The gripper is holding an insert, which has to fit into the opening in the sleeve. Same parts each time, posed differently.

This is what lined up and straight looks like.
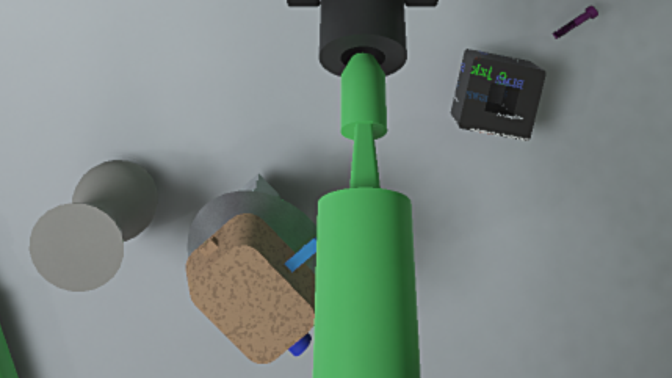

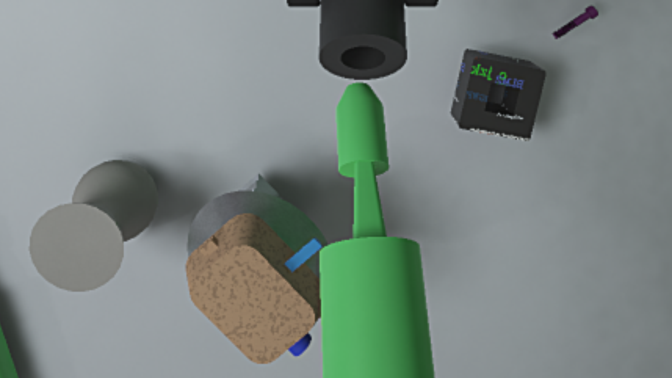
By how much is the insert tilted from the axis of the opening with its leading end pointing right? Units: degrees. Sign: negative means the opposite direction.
-3
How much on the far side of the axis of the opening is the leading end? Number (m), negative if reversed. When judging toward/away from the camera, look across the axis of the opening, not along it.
-0.0041
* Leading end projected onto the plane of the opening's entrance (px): (357, 47)

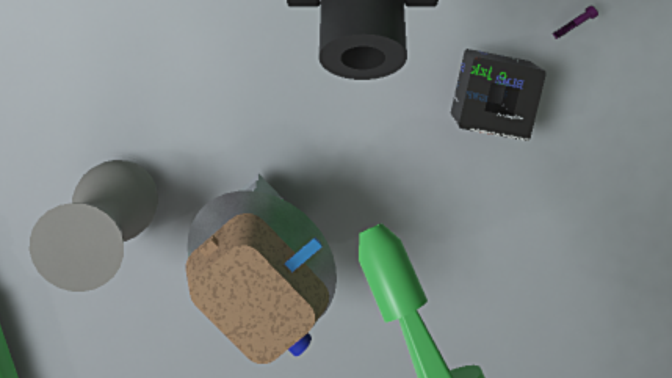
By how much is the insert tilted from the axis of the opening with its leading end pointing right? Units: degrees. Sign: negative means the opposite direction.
-24
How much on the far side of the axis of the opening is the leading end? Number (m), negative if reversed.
0.0124
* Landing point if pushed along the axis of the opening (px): (368, 87)

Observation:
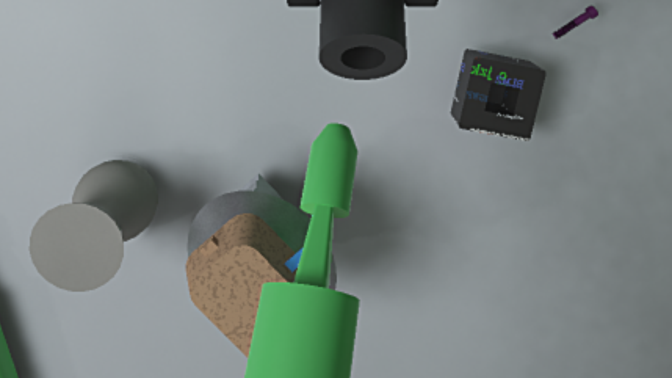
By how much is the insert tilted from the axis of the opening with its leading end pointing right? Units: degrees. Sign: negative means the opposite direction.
8
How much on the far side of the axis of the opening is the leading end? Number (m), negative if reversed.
0.0017
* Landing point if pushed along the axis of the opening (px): (338, 62)

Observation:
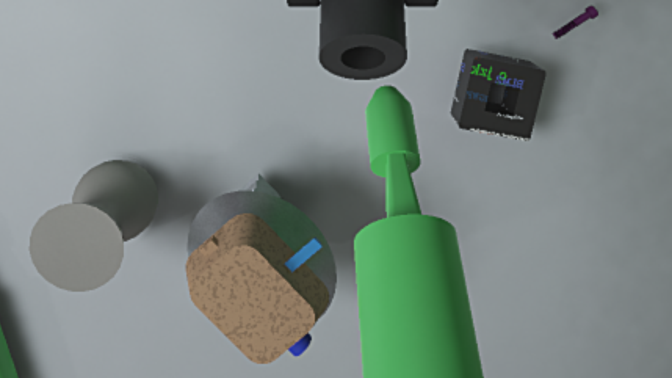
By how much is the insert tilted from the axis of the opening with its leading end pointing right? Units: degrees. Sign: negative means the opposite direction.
-4
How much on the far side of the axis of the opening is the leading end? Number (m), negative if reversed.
-0.0012
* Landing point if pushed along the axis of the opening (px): (385, 54)

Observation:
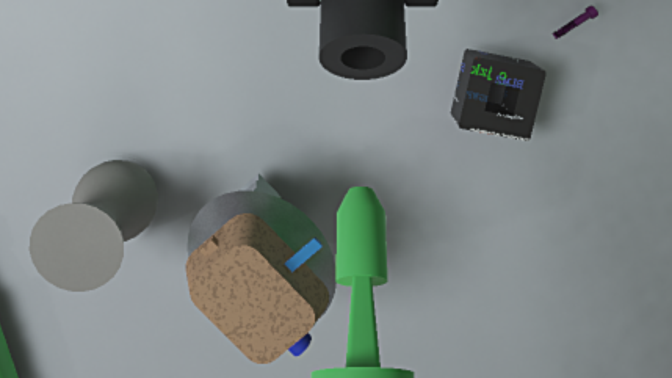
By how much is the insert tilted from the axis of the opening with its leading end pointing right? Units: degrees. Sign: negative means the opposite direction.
0
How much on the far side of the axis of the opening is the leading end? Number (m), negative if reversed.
0.0046
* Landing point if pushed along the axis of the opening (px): (360, 69)
